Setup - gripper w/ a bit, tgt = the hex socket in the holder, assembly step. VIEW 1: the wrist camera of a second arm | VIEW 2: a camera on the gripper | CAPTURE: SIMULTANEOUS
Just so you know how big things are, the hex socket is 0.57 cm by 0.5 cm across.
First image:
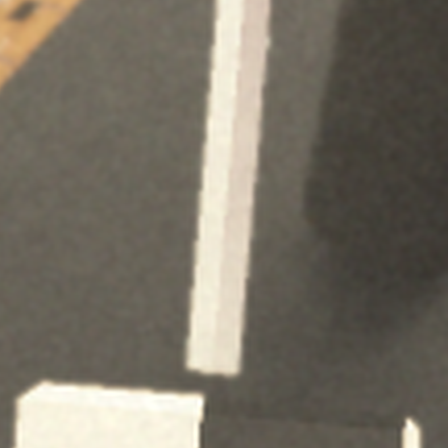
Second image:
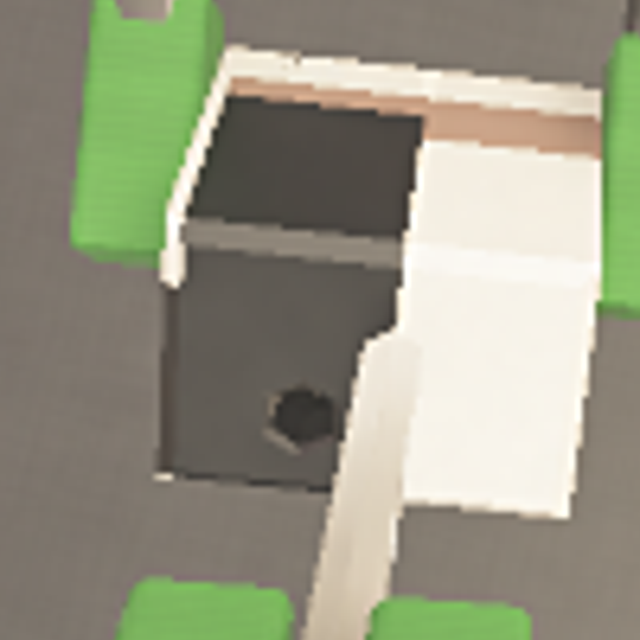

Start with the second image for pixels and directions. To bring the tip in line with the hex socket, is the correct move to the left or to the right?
Left
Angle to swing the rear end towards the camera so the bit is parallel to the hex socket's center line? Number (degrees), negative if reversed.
-1.7
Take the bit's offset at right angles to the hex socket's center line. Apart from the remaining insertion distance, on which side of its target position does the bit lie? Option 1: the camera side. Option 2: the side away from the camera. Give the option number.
1
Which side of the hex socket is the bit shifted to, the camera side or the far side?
The camera side, 8.5 mm.
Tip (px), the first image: (212, 372)
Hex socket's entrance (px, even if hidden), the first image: (290, 414)
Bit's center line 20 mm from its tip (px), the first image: (231, 149)
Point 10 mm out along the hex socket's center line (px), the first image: (299, 309)
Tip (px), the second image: (393, 358)
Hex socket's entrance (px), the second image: (301, 419)
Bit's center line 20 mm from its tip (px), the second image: (371, 477)
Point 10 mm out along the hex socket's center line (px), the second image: (287, 480)
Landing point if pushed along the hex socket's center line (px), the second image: (395, 343)
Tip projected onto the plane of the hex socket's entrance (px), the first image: (210, 402)
